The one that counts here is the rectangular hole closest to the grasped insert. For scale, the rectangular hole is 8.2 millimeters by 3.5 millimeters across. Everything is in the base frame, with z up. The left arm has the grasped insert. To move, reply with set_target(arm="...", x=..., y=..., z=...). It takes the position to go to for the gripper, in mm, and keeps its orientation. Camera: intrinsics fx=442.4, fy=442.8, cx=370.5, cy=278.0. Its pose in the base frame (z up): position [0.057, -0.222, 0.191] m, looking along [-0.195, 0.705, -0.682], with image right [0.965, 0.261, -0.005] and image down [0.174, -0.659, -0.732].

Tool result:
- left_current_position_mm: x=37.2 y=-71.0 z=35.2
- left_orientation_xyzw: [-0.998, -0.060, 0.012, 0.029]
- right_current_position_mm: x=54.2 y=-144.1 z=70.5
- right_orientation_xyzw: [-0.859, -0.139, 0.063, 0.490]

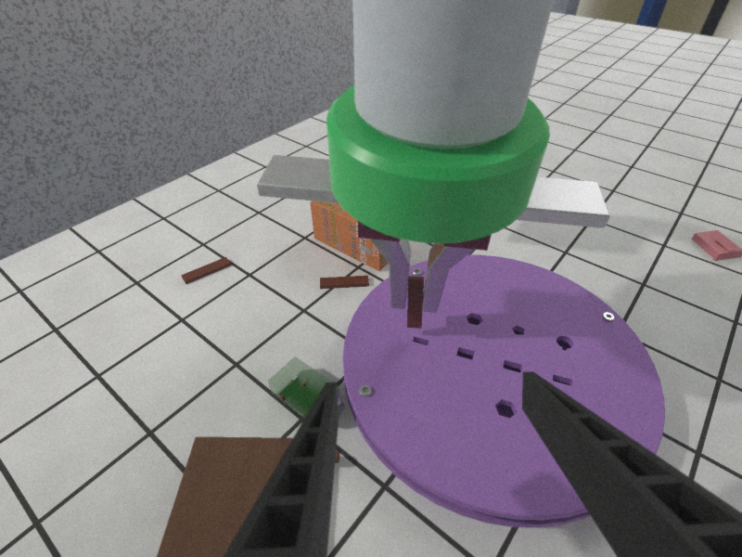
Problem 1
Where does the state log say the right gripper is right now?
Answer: x=54.2 y=-144.1 z=70.5

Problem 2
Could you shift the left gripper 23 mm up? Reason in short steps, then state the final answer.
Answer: Now at x=37.2 y=-71.0 z=35.2
Move by x=0.0 y=0.0 z=23.0
x: 37.2 + 0.0 = 37.2
y: -71.0 + 0.0 = -71.0
z: 35.2 + 23.0 = 58.2
Final answer: set_target(arm="left", x=37.2, y=-71.0, z=58.2)
